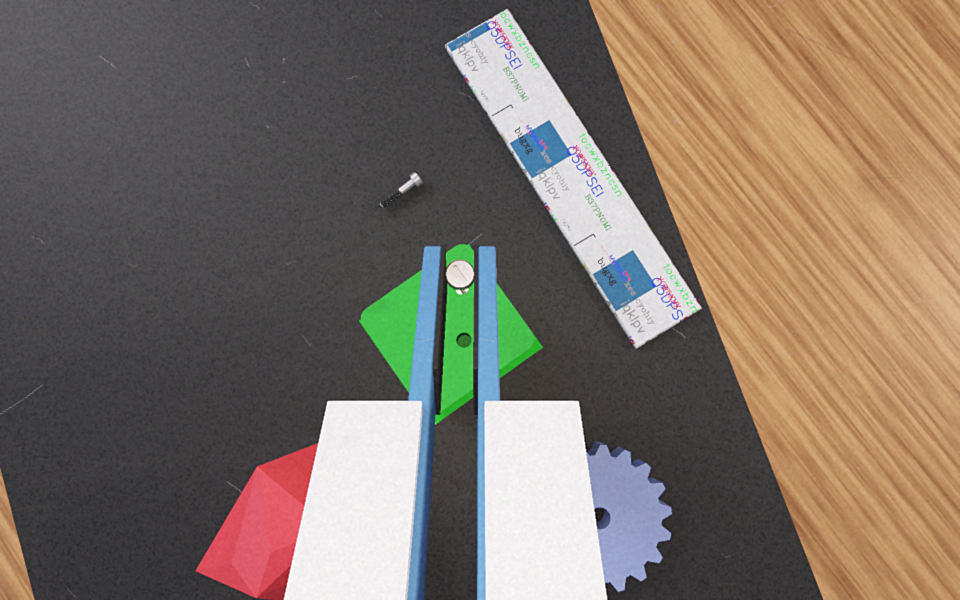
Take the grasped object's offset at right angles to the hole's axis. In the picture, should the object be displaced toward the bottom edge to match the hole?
Yes

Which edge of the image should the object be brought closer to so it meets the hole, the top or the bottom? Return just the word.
bottom
